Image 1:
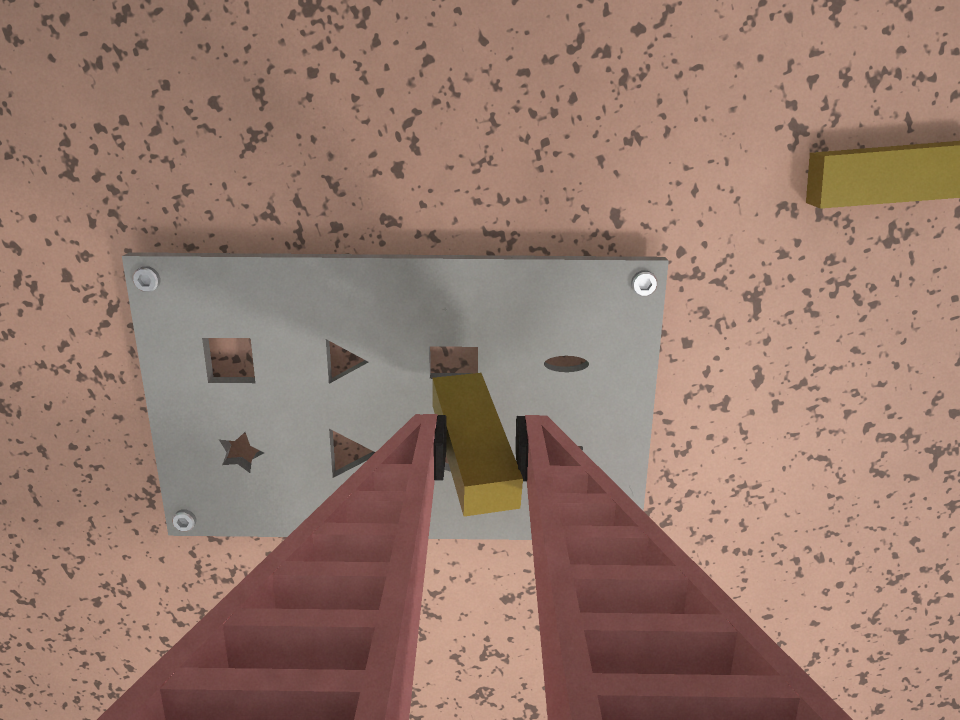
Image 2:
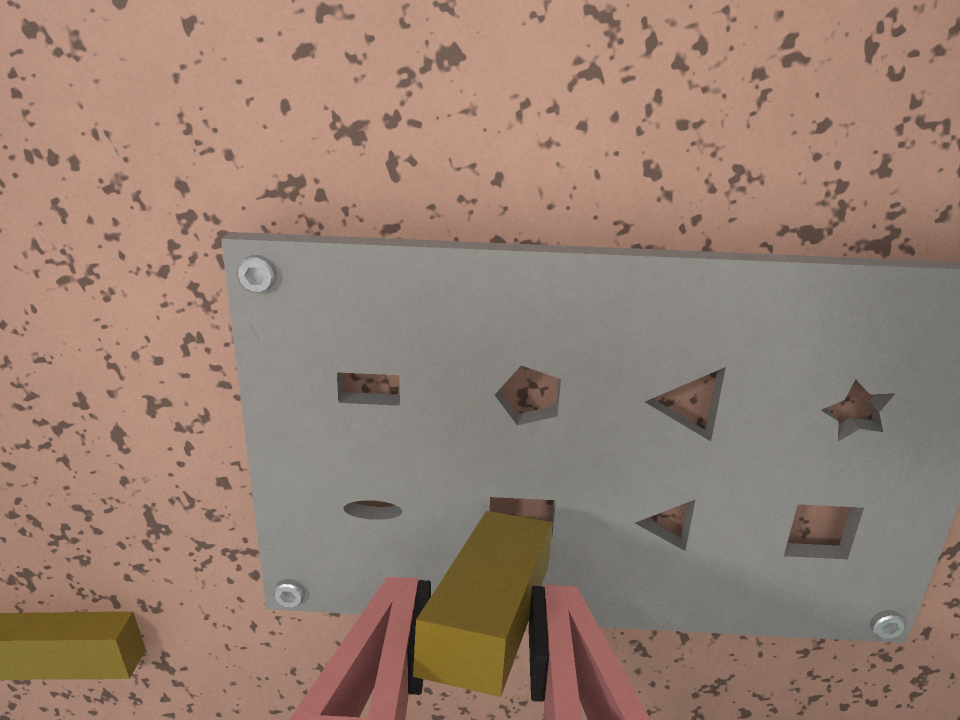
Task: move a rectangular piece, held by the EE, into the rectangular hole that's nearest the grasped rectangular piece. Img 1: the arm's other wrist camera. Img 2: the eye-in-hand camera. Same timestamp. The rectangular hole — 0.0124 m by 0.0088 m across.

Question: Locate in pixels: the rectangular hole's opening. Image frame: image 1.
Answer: (453, 362)

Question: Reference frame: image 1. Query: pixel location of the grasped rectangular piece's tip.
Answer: (456, 389)

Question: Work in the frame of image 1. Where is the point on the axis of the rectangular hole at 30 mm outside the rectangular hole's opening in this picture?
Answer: (448, 413)

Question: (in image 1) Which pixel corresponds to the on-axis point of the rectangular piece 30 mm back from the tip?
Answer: (484, 473)

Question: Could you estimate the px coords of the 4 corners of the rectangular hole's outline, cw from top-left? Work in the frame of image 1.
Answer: (428, 346), (478, 346), (477, 379), (429, 378)

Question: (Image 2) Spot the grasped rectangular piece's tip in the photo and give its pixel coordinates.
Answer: (517, 538)

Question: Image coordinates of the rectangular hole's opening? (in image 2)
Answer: (521, 517)

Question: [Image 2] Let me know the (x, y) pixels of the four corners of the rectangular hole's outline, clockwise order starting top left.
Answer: (490, 497), (555, 500), (552, 537), (488, 534)

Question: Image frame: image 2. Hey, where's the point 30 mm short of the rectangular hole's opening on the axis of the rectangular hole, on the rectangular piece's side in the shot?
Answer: (525, 638)

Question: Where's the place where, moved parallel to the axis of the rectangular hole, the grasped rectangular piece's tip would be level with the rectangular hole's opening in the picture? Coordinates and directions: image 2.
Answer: (516, 504)

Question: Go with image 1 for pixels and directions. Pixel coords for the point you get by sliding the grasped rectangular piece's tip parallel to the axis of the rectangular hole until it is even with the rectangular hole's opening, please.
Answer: (458, 373)

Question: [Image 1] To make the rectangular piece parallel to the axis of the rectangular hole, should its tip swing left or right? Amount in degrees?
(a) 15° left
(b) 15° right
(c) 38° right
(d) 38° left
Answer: b

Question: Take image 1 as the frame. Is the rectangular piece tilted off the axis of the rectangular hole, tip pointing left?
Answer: Yes

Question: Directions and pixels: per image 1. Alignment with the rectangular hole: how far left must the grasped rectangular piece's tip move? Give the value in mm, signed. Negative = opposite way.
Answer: 1.4

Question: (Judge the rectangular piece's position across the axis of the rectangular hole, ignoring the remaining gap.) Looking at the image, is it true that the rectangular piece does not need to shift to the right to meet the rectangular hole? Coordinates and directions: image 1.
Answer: Yes

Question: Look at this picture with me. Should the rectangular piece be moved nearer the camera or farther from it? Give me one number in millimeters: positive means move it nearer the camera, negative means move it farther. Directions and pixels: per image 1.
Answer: +2.9 mm

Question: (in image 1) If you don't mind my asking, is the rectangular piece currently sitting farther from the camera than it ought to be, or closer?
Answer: farther

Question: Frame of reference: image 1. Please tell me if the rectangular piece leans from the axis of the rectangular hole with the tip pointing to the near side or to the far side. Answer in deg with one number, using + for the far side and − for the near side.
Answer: -13

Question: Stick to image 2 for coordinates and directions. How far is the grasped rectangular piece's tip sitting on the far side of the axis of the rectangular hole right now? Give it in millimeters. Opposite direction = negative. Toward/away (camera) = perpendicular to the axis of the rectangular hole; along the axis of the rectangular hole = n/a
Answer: -3.1

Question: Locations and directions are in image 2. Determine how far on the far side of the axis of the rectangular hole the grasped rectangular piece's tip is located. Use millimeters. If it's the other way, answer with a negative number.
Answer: -3.1

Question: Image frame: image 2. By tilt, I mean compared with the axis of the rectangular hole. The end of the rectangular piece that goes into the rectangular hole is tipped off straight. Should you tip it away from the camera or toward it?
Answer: toward

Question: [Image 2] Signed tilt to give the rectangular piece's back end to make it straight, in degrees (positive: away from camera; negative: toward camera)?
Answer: +15°
